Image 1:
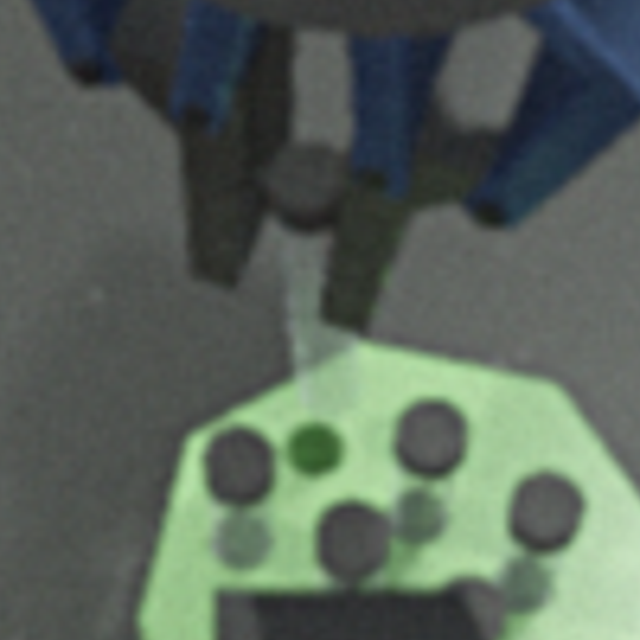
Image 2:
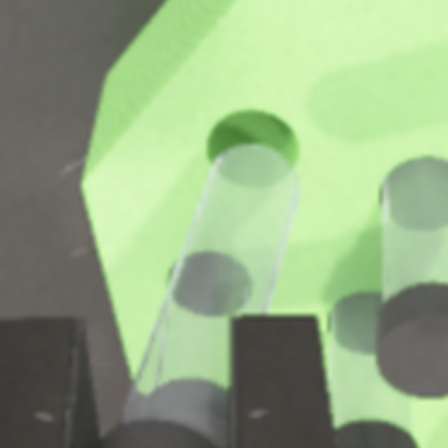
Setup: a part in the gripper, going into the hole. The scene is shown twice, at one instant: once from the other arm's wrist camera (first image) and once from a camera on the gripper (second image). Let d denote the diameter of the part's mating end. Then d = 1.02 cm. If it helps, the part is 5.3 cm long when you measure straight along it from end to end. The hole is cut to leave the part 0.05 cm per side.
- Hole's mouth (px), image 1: (315, 449)
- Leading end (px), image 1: (331, 395)
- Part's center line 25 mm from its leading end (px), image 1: (321, 300)
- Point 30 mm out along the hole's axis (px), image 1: (320, 356)
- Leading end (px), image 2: (256, 181)
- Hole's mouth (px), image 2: (252, 149)
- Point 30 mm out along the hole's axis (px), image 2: (237, 315)
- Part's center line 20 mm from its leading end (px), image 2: (222, 287)
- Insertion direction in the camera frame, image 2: [0.04, -0.72, 0.69]
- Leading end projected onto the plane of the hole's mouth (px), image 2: (261, 120)
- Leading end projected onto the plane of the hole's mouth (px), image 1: (329, 431)

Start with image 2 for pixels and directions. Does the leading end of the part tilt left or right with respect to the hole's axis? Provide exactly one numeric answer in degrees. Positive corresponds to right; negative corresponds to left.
7

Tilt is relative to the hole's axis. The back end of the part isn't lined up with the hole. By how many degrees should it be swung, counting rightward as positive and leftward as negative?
+7°

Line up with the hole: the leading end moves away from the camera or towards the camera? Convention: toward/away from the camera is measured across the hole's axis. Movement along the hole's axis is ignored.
Away

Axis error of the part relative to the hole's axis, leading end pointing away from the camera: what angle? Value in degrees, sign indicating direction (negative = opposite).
3

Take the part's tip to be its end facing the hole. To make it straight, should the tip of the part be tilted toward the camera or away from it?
The tip should be tilted 3° toward the camera.

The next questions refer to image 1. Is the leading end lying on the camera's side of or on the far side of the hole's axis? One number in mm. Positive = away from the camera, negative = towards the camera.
3.6

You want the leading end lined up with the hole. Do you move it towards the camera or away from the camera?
Towards

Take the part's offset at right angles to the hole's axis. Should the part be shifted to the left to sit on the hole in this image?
Yes

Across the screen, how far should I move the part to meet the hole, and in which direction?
2.2 mm to the left
